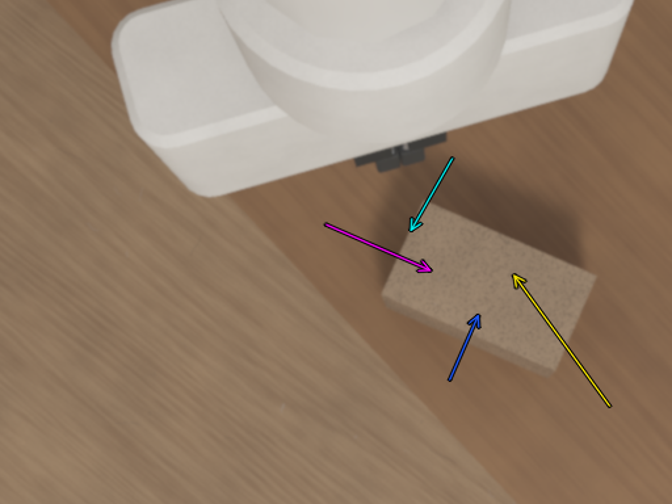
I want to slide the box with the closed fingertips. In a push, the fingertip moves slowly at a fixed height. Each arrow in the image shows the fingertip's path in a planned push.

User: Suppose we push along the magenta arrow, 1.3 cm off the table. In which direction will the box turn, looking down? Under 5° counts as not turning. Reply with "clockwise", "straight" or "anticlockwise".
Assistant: straight
